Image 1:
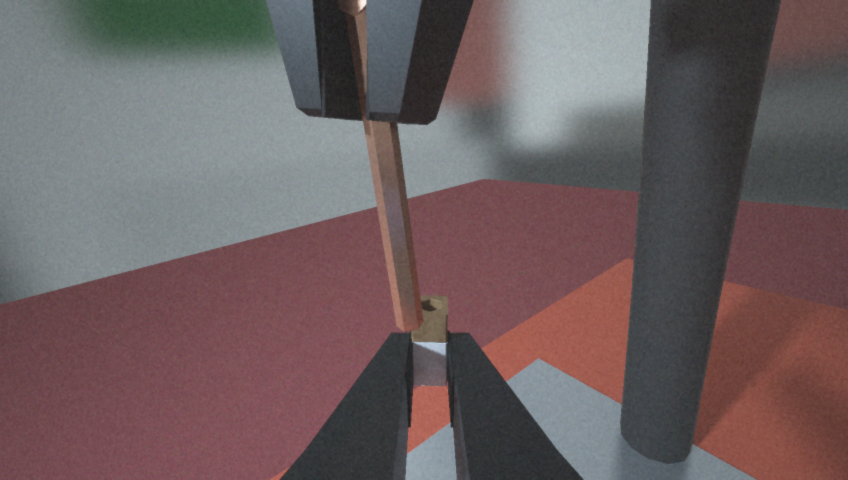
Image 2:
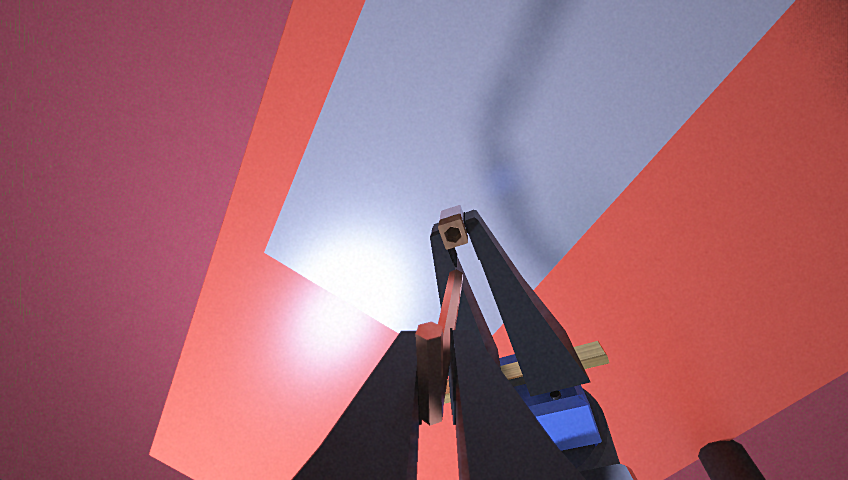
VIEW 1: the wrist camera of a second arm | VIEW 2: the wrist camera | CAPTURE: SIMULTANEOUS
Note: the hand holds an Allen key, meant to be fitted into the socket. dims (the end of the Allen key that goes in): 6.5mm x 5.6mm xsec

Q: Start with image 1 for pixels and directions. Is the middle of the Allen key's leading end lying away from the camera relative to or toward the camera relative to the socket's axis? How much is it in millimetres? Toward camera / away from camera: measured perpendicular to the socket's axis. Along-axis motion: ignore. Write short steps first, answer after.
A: Image 1: leading end at (410, 325), socket at (430, 304)
Image 2: leading end at (456, 275), socket at (453, 234)
Let g be the gap along the axis, d the offset away from image 1's camera, and s the offset to the right in image 1
s ≈ -5.2 mm
In image 1 it looks -4.8 mm out along the axis: 0.87 g + 0.49 d + 0.01 s = -4.8
In image 2 it looks 17.1 mm out along the axis: 0.33 g - 0.85 d - 0.4 s = 17.1
Solving: g = 3.7 mm, d = -16.2 mm
Final answer: toward, 16.2 mm
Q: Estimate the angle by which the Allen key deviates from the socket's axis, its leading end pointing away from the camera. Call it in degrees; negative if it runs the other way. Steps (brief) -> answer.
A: If it were straight, the Allen key would be seen about 58° from end-on
It's seen about 57° from end-on
Its tail end leans 58 - 57 = 1° toward the camera, so its leading end points away from the camera
Final answer: 1
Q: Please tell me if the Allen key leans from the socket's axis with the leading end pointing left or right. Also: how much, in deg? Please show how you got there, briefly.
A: Leading end at (410, 325)
50 mm back along its center line: (376, 100)
If it were straight, that would be at (403, 98)
The difference has a component of 26.6 px left
At about 5.25 px/mm, that's 26.6 / 5.25 = 5.1 mm
Its tail end leans asin(5.1 / 50) = 6° that way, so its leading end points right
Final answer: right, 6 degrees
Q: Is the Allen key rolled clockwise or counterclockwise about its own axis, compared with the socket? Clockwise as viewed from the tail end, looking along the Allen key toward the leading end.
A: clockwise
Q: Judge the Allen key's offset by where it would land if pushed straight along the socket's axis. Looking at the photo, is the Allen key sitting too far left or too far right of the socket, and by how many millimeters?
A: Too far left, 5.2 mm
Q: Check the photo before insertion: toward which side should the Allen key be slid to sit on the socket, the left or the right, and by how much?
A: The right, 5.2 mm
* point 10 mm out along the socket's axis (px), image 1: (429, 272)
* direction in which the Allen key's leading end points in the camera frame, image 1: [0.11, 0.93, 0.34]
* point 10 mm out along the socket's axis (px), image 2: (452, 243)
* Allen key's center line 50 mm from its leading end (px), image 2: (440, 359)
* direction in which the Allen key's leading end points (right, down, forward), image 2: [0.18, -0.40, 0.90]
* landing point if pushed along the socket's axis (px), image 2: (456, 271)
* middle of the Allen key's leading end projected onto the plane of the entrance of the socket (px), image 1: (410, 338)
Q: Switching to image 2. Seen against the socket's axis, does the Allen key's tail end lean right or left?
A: left
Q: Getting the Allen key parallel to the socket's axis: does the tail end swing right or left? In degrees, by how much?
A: right, 5 degrees
